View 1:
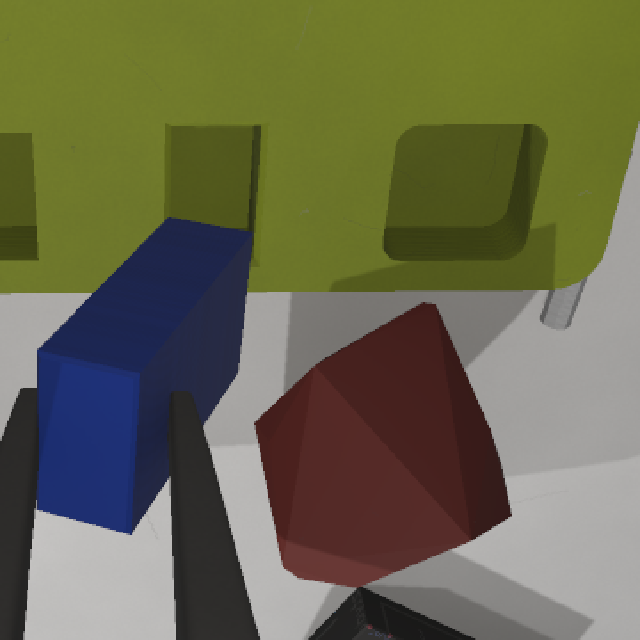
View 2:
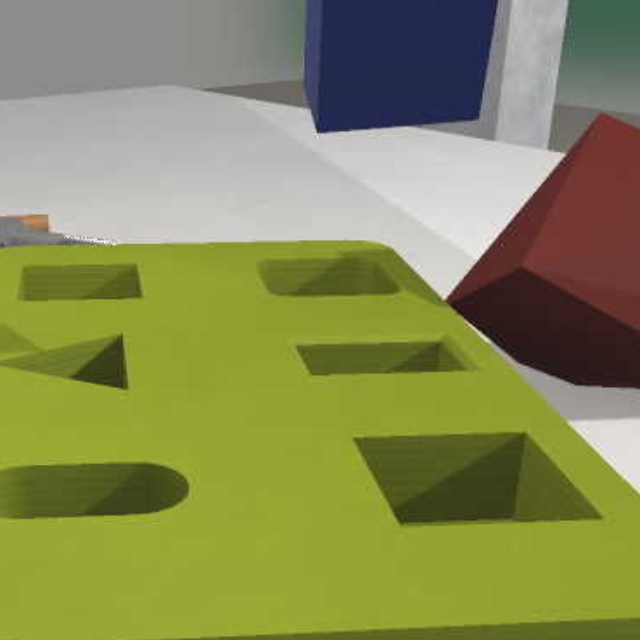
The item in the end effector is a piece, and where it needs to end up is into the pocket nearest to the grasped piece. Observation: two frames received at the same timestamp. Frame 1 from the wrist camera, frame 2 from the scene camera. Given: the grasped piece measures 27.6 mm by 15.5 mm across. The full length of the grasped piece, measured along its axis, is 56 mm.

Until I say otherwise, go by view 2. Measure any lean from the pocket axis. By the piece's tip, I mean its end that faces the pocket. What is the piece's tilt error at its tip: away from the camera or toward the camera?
The tip is off by 22° away from the camera.
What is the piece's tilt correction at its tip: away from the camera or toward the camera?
The tip needs 22° toward the camera.
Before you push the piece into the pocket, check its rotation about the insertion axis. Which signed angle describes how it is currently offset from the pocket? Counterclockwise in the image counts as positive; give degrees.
-2°
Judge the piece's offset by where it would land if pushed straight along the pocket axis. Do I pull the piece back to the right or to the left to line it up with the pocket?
right
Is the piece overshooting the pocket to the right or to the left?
left
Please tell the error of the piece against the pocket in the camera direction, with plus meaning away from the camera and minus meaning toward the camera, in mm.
-5.3 mm
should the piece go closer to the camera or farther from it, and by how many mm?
farther from the camera, 5.3 mm
